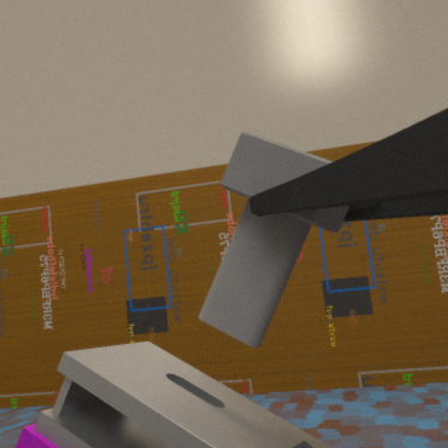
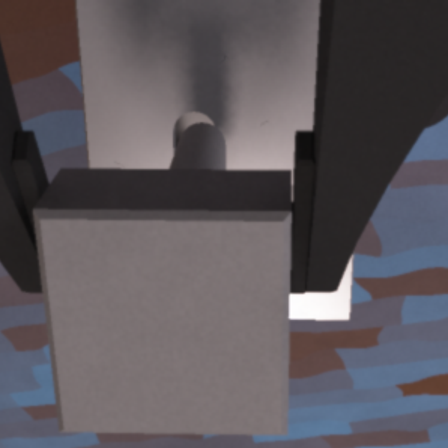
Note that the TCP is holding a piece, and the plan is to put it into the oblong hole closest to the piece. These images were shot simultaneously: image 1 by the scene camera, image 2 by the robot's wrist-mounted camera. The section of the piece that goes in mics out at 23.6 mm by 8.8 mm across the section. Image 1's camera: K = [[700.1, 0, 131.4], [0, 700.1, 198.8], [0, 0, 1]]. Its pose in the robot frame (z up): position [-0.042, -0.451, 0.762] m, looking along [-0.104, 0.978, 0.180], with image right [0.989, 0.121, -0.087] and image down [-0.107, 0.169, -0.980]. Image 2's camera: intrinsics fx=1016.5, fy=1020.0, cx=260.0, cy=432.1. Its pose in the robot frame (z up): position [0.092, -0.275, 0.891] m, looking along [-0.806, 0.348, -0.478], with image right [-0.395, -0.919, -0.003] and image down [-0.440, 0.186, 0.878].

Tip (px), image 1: x=228, y=331
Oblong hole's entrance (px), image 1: x=195, y=390
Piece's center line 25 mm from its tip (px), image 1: x=256, y=264
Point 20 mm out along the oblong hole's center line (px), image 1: x=216, y=338
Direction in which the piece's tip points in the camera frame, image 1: [-0.38, 0.92, 0.07]
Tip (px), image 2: x=203, y=185
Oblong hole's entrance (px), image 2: x=195, y=169
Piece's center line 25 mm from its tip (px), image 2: x=192, y=231
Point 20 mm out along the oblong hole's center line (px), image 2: x=189, y=199
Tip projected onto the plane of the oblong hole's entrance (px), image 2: x=209, y=150
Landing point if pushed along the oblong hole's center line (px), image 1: x=201, y=397
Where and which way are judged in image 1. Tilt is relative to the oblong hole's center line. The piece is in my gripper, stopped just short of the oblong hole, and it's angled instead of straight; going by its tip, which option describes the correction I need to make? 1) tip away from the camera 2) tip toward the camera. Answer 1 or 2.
1
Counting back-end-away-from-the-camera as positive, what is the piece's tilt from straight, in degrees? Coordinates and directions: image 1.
2 degrees
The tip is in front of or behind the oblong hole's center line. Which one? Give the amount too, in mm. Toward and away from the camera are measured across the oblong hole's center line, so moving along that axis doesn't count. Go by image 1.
4.2 mm in front
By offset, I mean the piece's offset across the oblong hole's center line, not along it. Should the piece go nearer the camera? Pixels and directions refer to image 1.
No
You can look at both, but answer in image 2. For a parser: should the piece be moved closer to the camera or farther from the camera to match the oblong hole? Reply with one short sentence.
It should be moved farther from the camera.
